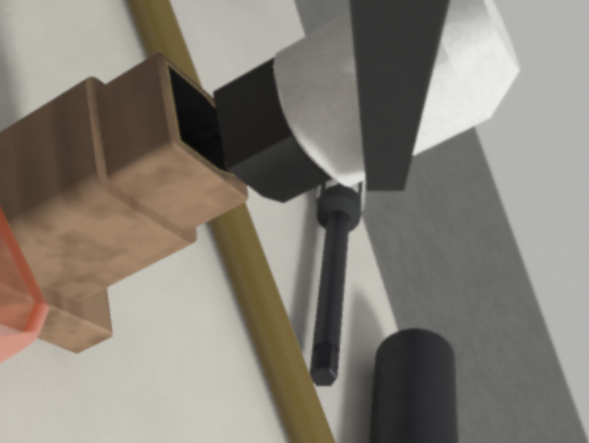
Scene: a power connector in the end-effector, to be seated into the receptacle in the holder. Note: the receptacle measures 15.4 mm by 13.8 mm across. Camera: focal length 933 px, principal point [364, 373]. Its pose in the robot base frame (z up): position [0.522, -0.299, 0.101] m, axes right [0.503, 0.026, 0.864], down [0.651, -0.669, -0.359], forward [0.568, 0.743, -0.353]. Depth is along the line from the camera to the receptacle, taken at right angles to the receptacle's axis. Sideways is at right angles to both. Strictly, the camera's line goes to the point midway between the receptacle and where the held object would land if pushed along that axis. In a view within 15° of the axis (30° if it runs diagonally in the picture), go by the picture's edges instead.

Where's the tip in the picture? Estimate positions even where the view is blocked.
[249, 155]
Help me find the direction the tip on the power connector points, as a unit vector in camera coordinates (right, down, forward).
[-0.87, 0.35, 0.35]
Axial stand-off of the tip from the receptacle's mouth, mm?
5.7 mm
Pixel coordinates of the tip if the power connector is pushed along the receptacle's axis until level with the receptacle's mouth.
[217, 172]
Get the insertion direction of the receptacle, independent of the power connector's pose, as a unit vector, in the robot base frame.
[0.00, 0.00, -1.00]
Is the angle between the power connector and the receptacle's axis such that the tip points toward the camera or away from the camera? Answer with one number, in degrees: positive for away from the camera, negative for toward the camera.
0.2
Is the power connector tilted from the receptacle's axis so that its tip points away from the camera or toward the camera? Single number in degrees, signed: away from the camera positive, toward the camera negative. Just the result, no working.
0.2
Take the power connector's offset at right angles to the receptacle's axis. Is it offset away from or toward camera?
Toward
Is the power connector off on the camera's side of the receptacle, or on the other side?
the camera's side
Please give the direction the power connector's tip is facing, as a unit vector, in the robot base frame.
[-0.01, 0.01, -1.00]
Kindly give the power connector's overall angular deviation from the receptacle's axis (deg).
0.5
